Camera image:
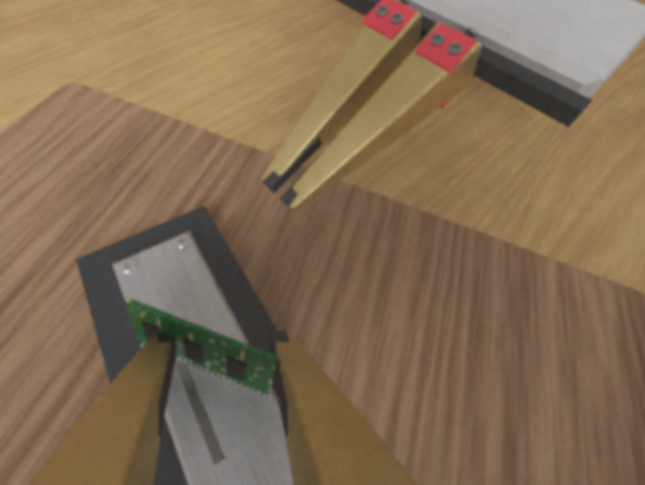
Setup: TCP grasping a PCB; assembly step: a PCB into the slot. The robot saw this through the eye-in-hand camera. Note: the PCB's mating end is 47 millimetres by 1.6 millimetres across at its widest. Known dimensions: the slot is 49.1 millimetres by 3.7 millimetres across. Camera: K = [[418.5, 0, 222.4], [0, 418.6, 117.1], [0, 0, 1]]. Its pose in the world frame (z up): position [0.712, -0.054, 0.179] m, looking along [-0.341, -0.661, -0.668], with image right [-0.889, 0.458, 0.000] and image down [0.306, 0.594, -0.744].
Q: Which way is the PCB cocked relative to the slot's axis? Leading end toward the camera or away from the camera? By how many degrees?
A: 0°
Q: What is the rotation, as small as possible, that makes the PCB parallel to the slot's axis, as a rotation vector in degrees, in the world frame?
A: [0, 0, 0]
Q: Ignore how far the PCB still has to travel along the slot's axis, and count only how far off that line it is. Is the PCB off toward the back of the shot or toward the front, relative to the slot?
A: Toward the back
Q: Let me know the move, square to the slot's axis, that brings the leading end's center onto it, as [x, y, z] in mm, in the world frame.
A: [5.5, 0.0, 0.0]
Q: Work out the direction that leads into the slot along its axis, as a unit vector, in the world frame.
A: [0.00, 0.00, -1.00]
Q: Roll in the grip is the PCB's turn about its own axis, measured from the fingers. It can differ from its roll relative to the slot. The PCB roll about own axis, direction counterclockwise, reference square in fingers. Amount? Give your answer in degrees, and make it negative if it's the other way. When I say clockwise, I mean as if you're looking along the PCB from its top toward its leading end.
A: -21
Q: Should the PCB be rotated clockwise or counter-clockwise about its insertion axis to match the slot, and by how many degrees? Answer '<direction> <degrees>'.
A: clockwise 42
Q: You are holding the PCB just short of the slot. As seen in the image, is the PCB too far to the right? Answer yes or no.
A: Yes
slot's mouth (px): (187, 380)
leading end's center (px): (201, 367)
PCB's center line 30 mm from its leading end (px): (198, 332)
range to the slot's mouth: 16.9 cm
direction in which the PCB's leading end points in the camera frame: [0.00, 0.74, 0.67]
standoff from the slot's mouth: 4.1 mm
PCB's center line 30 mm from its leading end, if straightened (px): (198, 332)
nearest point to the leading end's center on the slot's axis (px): (186, 376)
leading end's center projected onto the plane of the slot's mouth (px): (202, 371)
